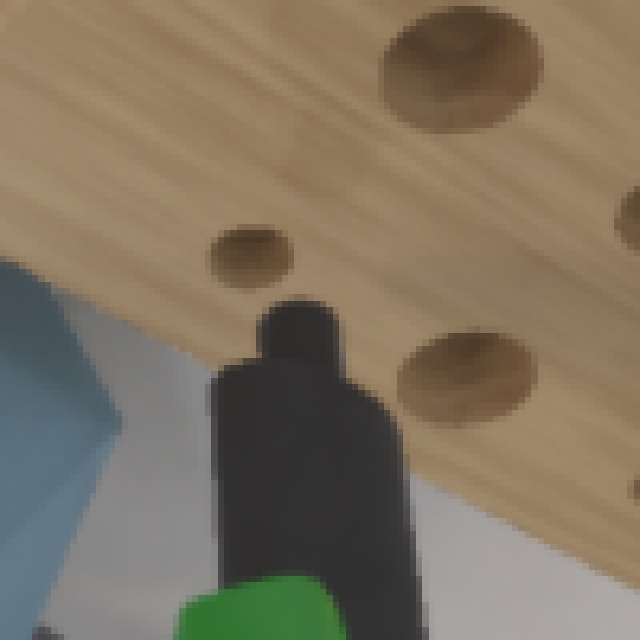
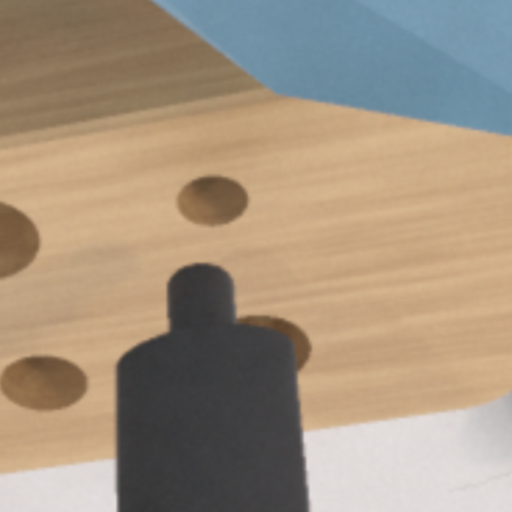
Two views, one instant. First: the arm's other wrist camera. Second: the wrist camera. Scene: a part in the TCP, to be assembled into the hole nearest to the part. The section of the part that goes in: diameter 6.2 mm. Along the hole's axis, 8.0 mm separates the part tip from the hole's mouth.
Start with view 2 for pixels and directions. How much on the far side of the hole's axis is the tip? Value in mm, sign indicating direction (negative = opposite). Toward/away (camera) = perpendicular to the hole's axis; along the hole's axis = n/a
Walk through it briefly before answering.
View 2: tip at x=200, y=284, hole at x=212, y=201
View 1: tip at x=298, y=327, hole at x=251, y=258
Let g be the gap along the axis, d the offset away from view 2's camera, and s the offset to the right in view 2
s ≈ -1.5 mm
In view 2 it looks 7.6 mm out along the axis: 0.71 g + 0.7 d = 7.6
In view 1 it looks 5.2 mm out along the axis: 0.7 g - 0.43 d - 0.57 s = 5.2
Solving: g = 7.9 mm, d = 2.8 mm
Final answer: +2.8
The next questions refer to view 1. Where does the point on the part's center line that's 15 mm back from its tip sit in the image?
x=312, y=483
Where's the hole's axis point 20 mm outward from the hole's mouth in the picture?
x=266, y=459
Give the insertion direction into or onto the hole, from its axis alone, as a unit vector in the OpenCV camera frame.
[-0.02, -0.74, 0.67]
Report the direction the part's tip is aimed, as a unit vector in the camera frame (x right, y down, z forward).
[-0.02, -0.73, 0.68]
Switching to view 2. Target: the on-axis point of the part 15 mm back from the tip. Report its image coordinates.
x=207, y=413
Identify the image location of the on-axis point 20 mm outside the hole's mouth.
x=220, y=366
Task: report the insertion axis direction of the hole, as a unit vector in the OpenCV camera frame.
[0.01, -0.76, 0.65]
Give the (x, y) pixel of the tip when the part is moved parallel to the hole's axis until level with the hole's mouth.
x=197, y=222
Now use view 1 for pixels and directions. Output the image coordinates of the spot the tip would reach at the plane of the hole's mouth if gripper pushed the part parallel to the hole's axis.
x=291, y=250
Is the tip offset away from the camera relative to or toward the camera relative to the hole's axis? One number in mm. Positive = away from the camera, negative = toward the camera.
-0.4
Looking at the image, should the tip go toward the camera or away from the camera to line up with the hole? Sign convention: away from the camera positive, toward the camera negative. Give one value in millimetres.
+0.4
